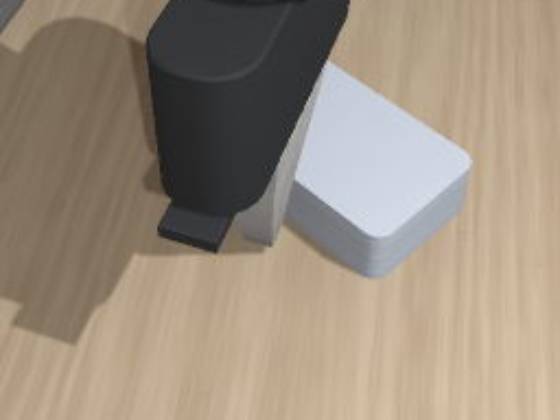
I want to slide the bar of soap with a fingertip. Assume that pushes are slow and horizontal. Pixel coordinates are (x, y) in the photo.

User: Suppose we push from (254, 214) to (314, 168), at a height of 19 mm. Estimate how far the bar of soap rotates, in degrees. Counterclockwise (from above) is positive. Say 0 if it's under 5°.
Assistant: 0
